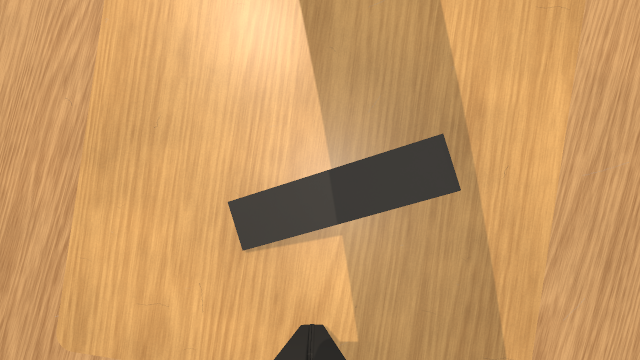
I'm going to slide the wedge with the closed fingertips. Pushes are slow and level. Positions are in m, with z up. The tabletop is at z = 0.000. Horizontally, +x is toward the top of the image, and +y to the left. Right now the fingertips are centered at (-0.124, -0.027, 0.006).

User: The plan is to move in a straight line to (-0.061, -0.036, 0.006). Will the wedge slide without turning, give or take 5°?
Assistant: No

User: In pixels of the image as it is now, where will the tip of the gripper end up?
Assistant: (331, 194)

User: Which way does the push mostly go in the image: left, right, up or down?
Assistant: up
